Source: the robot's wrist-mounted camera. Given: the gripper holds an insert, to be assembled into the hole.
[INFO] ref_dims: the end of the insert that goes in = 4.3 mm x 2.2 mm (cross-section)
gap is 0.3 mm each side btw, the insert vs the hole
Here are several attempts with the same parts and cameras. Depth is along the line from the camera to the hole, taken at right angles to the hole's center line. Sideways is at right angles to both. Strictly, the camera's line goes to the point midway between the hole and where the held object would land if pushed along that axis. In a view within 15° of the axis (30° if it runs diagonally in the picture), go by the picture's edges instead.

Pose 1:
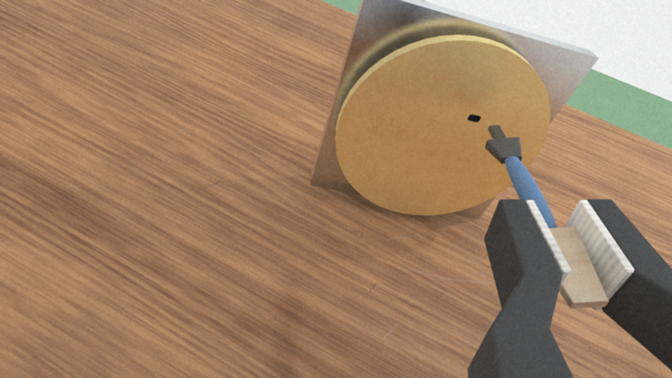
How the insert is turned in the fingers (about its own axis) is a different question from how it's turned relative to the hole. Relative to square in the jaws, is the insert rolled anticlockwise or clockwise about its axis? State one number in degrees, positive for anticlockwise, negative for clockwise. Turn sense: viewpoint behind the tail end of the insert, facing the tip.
6
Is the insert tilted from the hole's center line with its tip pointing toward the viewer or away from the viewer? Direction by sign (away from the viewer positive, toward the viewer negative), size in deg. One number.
-1
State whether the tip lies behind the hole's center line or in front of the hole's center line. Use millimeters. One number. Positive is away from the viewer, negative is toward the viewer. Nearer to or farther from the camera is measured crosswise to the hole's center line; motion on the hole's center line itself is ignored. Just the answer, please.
-0.4

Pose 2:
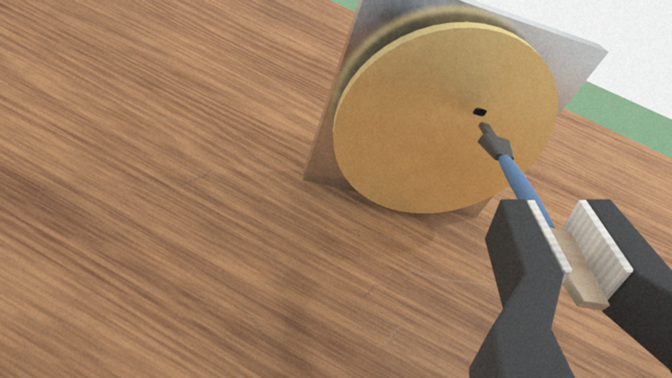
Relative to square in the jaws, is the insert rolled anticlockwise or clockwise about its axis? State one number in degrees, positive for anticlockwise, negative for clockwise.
-20
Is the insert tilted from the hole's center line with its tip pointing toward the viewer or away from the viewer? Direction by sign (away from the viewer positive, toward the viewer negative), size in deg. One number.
-3
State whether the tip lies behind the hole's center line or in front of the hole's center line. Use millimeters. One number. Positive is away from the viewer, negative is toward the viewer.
1.1

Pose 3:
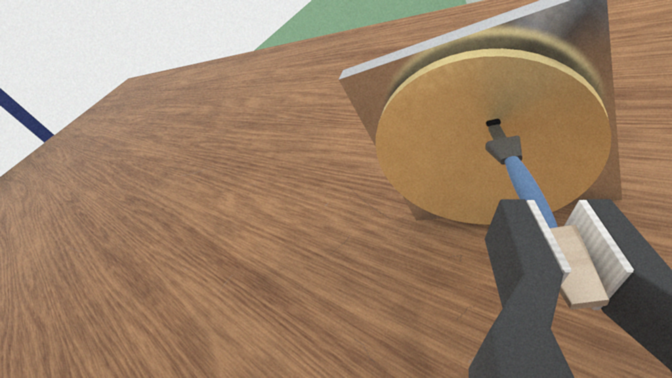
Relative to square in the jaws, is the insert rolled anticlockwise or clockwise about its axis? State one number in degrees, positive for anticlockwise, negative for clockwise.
14
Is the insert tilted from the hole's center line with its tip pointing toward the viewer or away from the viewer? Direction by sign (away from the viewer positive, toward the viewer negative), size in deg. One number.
2
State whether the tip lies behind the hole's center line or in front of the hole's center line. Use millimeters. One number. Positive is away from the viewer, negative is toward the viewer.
1.0

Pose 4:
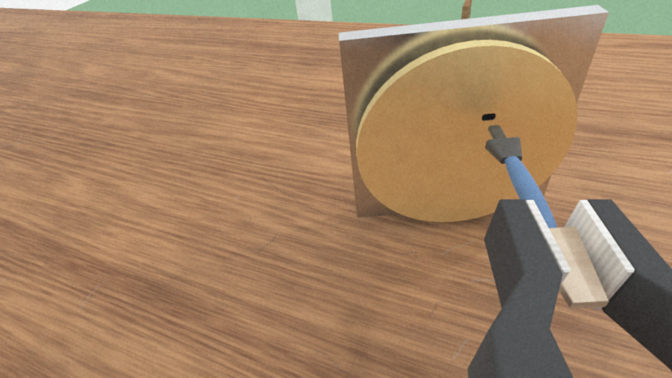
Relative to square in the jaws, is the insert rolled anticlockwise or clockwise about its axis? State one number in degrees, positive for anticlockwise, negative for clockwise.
6
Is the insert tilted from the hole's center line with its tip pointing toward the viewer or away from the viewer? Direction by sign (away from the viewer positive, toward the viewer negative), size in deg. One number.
0
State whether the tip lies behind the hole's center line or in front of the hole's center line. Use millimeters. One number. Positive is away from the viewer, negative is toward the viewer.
0.2

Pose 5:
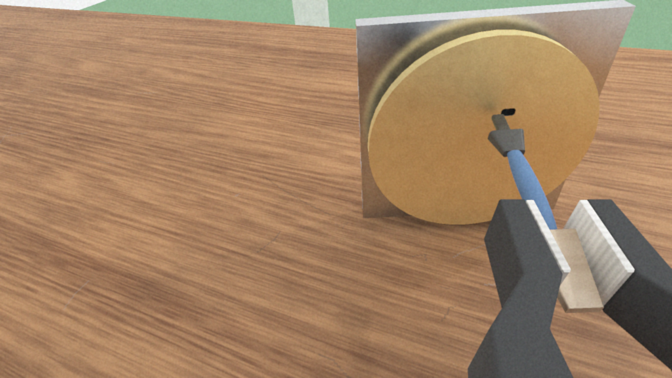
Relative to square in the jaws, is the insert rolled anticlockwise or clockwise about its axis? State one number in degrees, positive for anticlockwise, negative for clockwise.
5
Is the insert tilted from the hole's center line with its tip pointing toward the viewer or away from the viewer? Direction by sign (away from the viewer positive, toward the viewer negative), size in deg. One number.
-6
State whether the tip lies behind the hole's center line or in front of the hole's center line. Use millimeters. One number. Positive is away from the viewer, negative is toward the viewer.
-3.2

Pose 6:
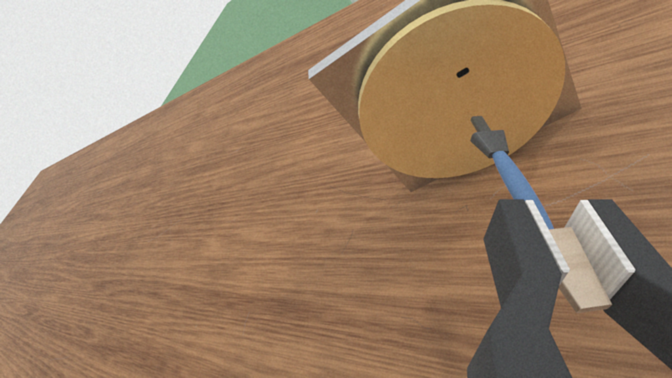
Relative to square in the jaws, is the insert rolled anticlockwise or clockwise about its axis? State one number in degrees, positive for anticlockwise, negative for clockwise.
0
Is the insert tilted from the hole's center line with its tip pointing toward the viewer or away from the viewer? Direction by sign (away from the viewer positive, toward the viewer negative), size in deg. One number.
-4
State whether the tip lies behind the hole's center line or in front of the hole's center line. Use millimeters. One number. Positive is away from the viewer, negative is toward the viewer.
1.3
